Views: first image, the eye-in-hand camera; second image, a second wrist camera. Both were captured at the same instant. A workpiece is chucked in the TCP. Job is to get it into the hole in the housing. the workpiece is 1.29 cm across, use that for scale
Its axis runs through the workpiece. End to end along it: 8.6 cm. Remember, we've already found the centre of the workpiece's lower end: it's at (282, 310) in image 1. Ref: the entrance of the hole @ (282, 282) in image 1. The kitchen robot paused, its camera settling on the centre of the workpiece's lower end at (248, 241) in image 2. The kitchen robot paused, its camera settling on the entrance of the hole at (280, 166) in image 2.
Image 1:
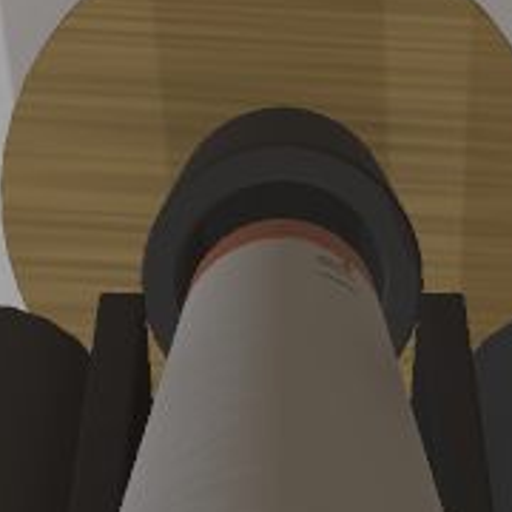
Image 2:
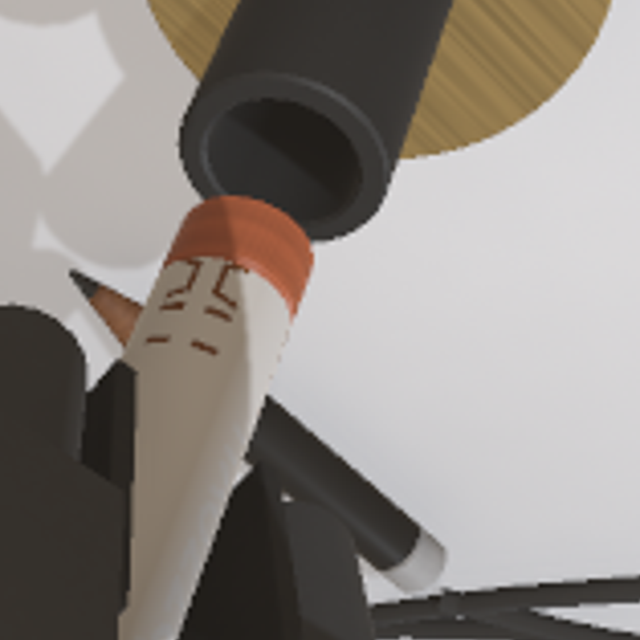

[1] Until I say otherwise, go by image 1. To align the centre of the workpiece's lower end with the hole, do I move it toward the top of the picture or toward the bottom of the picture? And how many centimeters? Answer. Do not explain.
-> 0.0 cm
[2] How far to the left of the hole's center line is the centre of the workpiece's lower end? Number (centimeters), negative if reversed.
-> 0.0
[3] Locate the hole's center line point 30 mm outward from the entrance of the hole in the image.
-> (282, 387)
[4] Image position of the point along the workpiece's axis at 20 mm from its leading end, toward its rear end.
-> (281, 389)
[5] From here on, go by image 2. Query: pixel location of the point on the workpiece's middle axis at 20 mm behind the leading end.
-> (181, 407)
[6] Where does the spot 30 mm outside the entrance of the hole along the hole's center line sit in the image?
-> (182, 404)
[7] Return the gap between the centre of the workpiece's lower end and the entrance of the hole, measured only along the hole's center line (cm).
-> 1.0
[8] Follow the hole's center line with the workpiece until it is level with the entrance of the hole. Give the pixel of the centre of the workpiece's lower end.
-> (279, 166)
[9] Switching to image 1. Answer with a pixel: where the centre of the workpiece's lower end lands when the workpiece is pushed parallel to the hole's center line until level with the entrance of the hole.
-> (282, 281)
